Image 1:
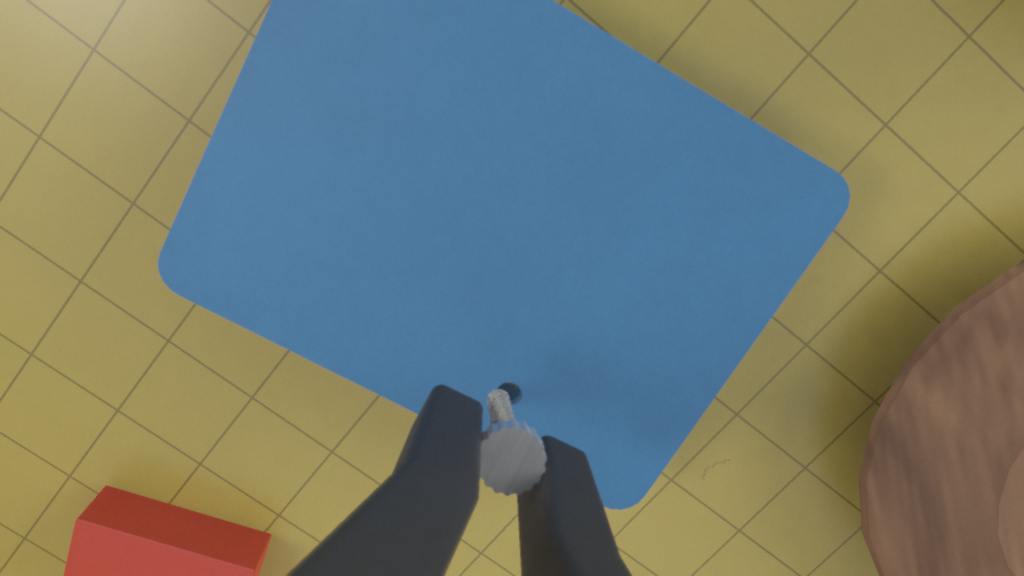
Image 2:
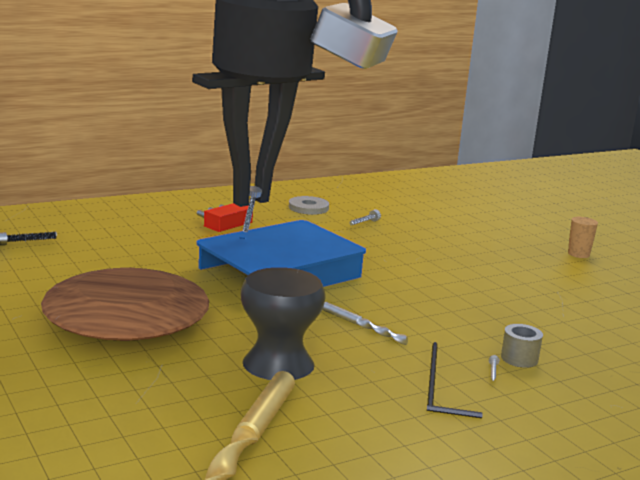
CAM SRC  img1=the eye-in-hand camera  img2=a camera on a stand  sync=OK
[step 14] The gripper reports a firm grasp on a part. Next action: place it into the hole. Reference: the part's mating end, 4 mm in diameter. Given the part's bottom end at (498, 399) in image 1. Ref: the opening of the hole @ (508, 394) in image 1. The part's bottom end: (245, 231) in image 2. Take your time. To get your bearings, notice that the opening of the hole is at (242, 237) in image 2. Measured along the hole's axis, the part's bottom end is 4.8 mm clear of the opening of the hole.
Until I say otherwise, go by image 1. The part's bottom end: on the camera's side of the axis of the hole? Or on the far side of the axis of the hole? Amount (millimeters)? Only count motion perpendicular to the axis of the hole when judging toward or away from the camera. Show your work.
Image 1: leading end at (498, 399), hole at (508, 394)
Image 2: leading end at (245, 231), hole at (242, 237)
Let g be the gap along the axis, d the offset away from image 1's camera, and s the offset to the right in image 1
s ≈ -1.8 mm
In image 1 it looks 0.9 mm out along the axis: 0.44 g + 0.9 d + 0.01 s = 0.9
In image 2 it looks 4.8 mm out along the axis: 0.94 g + 0.15 d - 0.31 s = 4.8
Solving: g = 4.7 mm, d = -1.3 mm
Answer: 1.3 mm to the camera's side
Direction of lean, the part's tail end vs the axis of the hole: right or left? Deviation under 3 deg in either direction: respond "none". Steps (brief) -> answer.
Leading end at (498, 399)
30 mm back along its center line: (509, 453)
If it were straight, that would be at (494, 495)
The difference has a component of 14.2 px right
At about 7.18 px/mm, that's 14.2 / 7.18 = 2.0 mm
Its tail end leans asin(2.0 / 30) = 4° that way, so its leading end points left
Answer: Right
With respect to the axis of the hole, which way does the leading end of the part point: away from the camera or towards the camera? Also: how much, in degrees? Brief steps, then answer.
If it were straight, the part would be seen about 26° from end-on
It's seen about 15° from end-on
Its tail end leans 26 - 15 = 11° towards the camera, so its leading end points away from the camera
Answer: 11 deg away
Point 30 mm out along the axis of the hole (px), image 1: (506, 485)
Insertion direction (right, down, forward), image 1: [0.00, -0.32, 0.95]
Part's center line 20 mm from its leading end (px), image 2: (251, 206)
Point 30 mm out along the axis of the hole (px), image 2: (244, 197)
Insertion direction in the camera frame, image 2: [-0.07, 0.94, 0.34]
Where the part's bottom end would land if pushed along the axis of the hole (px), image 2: (245, 237)
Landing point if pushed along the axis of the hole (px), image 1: (498, 387)
